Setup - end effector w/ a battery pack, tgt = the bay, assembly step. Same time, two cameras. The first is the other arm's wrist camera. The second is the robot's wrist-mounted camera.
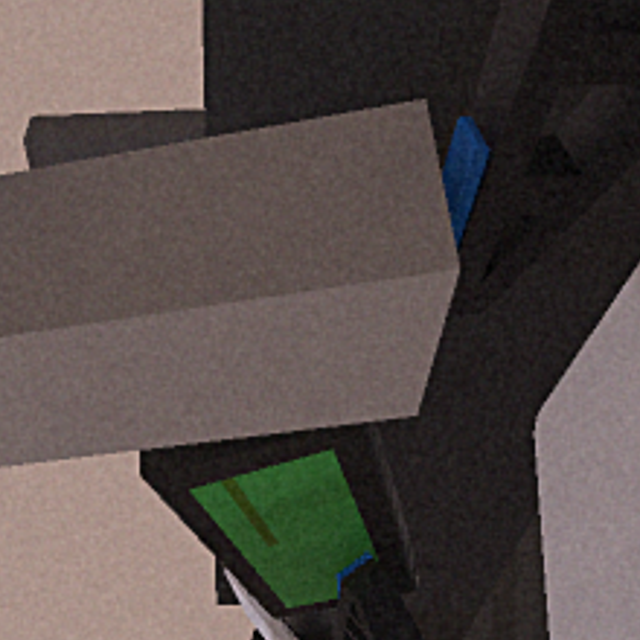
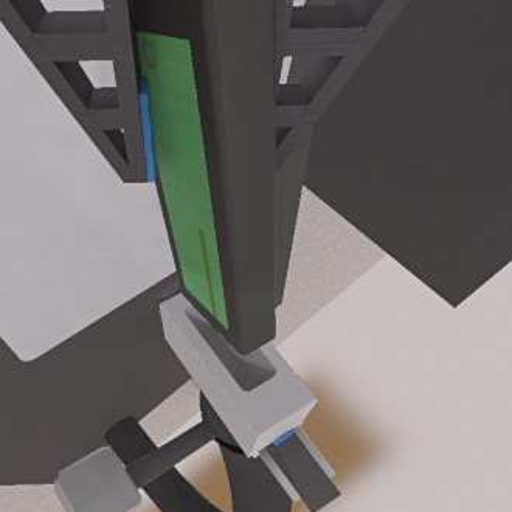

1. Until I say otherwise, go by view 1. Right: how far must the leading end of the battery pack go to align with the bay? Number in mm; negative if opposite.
-2.7
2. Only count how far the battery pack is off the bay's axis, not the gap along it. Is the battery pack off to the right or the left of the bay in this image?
The right
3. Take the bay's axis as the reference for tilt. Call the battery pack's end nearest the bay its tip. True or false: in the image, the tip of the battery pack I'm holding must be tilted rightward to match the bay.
True
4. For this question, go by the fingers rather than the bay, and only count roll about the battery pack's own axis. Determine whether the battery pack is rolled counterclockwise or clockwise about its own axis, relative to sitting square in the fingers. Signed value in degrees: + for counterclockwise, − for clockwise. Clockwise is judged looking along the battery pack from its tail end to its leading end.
+30.1
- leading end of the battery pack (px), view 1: [242, 417]
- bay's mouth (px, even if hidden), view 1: [215, 369]
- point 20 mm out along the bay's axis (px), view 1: [227, 463]
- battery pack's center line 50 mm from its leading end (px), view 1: [327, 561]
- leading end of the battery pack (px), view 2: [225, 313]
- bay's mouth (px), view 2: [228, 340]
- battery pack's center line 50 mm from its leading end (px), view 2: [192, 77]
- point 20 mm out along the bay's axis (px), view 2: [234, 296]
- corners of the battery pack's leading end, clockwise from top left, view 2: [179, 293], [210, 277], [278, 336], [242, 357]
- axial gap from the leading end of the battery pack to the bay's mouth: 9.8 mm
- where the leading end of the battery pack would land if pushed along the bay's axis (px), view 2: [223, 333]
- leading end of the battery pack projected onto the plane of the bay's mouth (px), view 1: [238, 366]
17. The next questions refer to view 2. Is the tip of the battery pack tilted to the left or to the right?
The tip is tilted to the right.
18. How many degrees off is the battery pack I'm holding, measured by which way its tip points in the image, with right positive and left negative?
10.0°
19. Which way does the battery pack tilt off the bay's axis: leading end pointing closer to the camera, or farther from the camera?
closer
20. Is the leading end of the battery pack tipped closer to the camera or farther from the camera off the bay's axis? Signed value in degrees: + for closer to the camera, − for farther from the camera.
+12.5
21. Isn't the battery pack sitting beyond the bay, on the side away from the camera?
Yes
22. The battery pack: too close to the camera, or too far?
Too far
